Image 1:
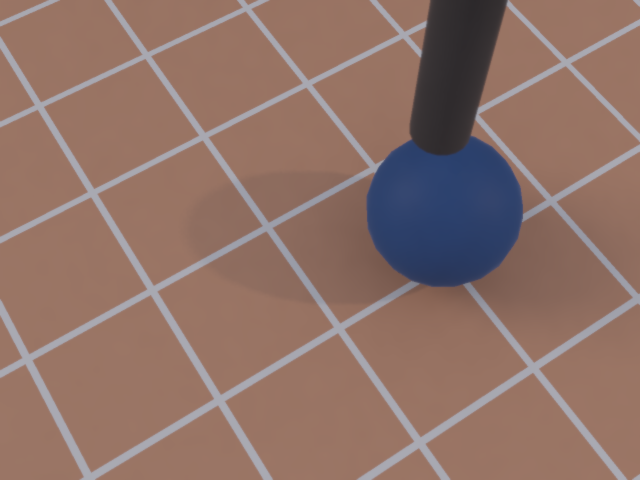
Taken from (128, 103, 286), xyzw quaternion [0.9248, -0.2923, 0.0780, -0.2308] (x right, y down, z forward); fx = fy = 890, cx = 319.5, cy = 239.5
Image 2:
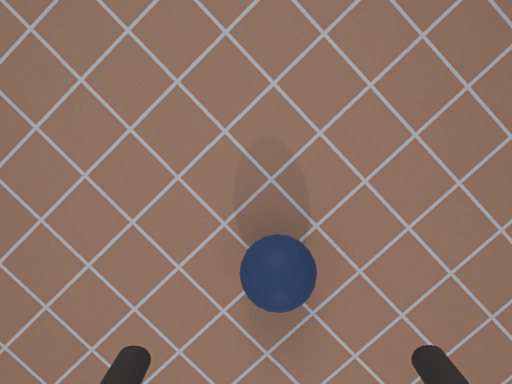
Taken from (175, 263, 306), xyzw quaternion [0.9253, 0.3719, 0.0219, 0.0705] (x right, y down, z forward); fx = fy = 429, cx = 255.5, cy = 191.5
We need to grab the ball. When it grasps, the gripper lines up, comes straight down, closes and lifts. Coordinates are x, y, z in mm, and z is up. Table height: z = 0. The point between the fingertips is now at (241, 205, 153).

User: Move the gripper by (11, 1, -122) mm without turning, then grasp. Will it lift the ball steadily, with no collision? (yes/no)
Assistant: yes

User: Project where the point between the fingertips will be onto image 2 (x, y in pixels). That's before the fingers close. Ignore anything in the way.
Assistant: (285, 270)

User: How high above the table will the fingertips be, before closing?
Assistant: 32 mm
